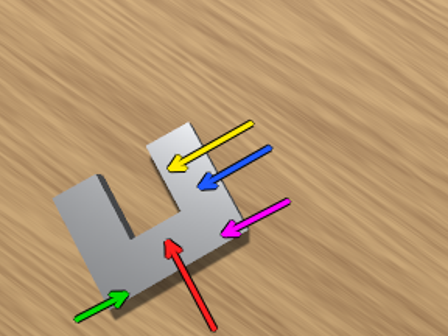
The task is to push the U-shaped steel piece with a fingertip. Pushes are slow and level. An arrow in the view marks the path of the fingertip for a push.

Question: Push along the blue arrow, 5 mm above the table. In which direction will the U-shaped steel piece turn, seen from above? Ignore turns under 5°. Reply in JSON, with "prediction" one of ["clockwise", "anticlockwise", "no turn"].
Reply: {"prediction": "no turn"}
